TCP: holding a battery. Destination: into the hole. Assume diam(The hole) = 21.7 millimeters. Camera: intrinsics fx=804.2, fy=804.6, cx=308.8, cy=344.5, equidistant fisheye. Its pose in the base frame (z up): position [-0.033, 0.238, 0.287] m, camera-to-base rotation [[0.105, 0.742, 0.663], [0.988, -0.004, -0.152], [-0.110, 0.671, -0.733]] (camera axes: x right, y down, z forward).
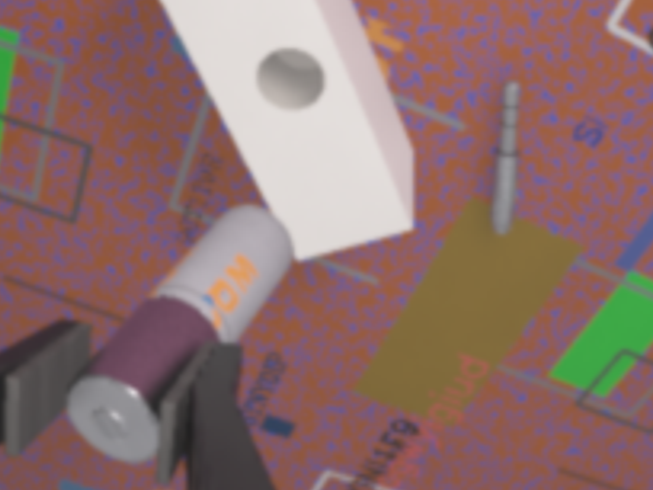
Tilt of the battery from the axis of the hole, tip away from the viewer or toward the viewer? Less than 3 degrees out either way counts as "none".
none
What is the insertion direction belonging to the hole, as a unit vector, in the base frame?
[0.00, 0.00, -1.00]
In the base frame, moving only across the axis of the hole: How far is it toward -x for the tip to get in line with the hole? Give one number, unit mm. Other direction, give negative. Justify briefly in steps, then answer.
Move to the right ≈ -3.7 mm, along [0.38, 0.93, 0.00]
Move away from the viewer ≈ -13.1 mm, along [0.93, -0.38, 0.00]
x: -3.7 × 0.38 + -13.1 × 0.93 = -13.6 mm
=> 13.6
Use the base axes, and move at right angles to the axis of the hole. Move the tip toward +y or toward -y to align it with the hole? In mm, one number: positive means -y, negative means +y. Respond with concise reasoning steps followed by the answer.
Move to the right ≈ -3.7 mm, along [0.38, 0.93, 0.00]
Move away from the viewer ≈ -13.1 mm, along [0.93, -0.38, 0.00]
y: -3.7 × 0.93 + -13.1 × -0.38 = 1.5 mm
=> -1.5
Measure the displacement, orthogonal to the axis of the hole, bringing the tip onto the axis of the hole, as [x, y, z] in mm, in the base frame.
[-13.5, 1.5, 0.0]
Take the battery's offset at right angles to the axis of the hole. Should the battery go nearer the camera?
Yes
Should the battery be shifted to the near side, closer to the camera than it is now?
Yes
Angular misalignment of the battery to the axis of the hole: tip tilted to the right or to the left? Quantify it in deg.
Right, 14 degrees
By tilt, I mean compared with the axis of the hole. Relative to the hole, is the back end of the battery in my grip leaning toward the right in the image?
No
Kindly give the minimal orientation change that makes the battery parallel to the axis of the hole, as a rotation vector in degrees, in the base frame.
[-12, 7, 0]
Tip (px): (254, 242)
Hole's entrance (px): (290, 79)
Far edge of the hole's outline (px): (281, 109)
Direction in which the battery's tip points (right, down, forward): [0.33, -0.56, 0.76]
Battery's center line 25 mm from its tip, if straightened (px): (236, 306)
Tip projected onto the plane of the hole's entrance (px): (290, 118)
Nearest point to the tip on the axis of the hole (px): (252, 196)
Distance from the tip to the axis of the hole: 13.6 mm
